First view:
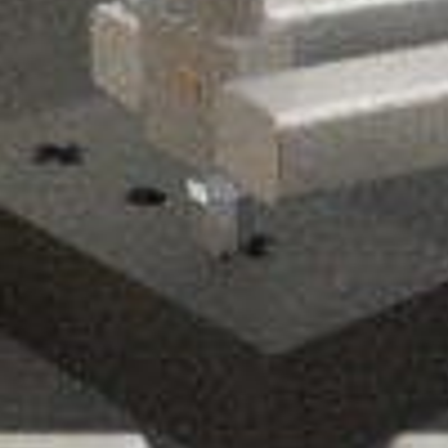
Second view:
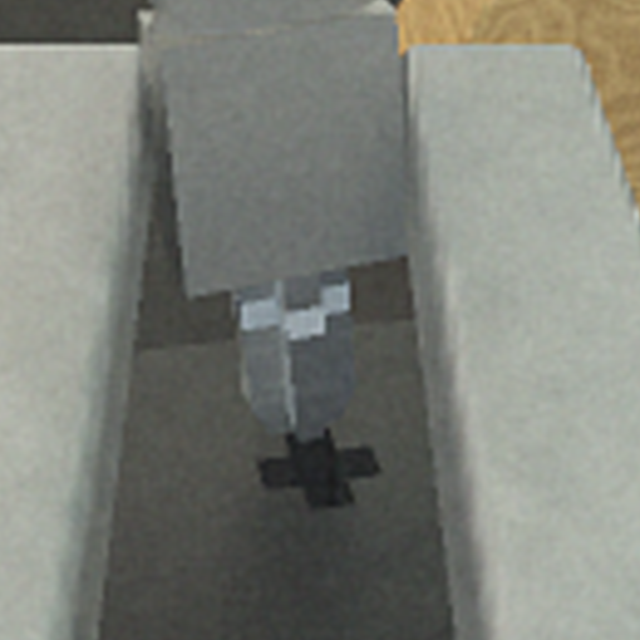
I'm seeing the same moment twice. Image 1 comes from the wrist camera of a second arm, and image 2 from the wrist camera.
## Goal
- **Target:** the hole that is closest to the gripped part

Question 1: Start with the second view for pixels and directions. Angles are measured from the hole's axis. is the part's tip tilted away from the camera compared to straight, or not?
no
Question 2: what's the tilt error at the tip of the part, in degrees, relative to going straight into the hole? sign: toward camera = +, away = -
+7°
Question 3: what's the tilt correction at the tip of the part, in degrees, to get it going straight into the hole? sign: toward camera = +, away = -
-7°
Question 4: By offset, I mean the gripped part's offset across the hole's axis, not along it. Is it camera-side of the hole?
No.
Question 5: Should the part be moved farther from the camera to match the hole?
No
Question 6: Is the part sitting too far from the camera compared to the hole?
Yes
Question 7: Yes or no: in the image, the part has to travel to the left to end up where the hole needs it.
No
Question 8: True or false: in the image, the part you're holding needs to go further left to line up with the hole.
False
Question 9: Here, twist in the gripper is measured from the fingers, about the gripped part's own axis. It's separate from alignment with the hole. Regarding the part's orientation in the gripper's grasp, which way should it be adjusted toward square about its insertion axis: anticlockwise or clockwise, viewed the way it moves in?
Clockwise
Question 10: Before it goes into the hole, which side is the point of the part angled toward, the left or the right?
It's angled toward the right.
